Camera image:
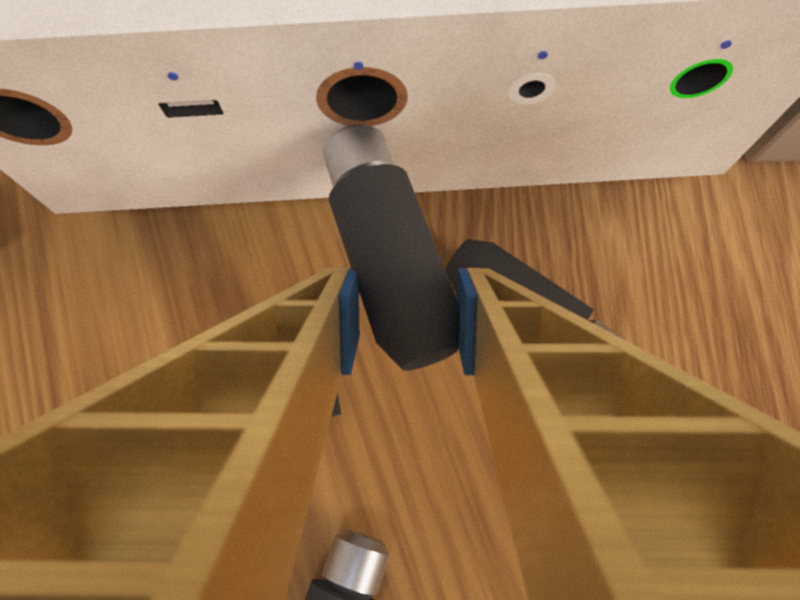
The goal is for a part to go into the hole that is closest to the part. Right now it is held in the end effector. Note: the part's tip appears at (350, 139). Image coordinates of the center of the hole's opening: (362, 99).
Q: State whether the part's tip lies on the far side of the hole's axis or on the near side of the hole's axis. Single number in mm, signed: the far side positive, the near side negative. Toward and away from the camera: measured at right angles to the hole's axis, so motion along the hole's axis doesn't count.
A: 12.3
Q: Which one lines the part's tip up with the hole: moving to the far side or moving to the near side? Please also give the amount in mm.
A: 12.3 mm to the near side
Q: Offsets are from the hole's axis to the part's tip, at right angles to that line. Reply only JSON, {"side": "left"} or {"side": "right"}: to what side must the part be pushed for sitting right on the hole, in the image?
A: {"side": "right"}
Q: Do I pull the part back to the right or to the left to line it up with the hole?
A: right
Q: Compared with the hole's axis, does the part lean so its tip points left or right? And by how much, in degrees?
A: 15° left
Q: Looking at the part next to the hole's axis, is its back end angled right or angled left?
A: right
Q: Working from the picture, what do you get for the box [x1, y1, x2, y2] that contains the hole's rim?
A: [326, 74, 397, 120]
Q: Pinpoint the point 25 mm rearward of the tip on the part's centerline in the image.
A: (383, 231)
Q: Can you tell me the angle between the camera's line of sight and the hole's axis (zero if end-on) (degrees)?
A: 52
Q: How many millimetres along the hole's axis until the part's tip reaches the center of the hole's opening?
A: 1.5 mm
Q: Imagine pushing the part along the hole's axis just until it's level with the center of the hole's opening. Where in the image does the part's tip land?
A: (350, 133)
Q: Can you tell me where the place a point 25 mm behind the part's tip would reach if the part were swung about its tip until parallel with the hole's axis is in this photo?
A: (354, 236)
